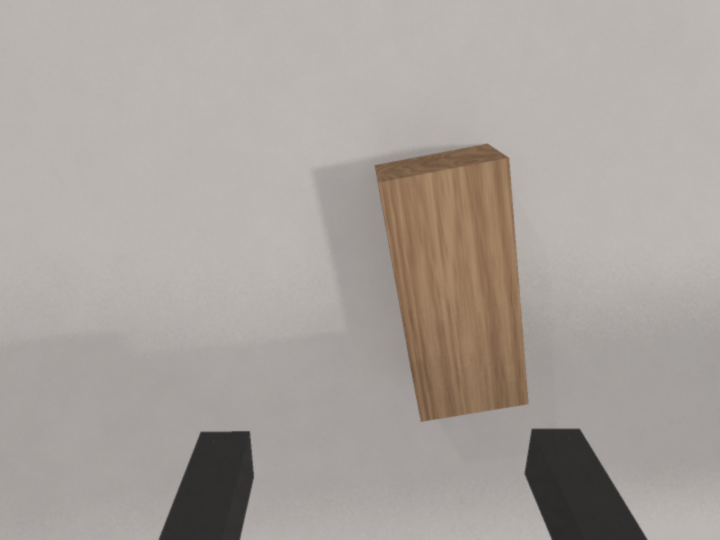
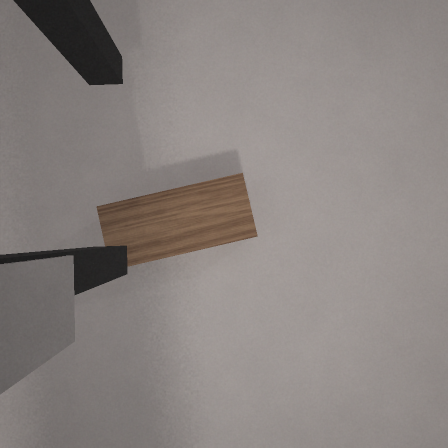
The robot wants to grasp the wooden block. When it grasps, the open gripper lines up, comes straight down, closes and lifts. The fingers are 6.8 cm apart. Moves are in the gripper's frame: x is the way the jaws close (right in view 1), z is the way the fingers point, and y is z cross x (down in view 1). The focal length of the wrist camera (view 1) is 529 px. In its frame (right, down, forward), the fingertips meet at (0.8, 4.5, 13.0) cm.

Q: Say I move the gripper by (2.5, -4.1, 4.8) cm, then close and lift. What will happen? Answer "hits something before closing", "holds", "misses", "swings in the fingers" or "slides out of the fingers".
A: holds
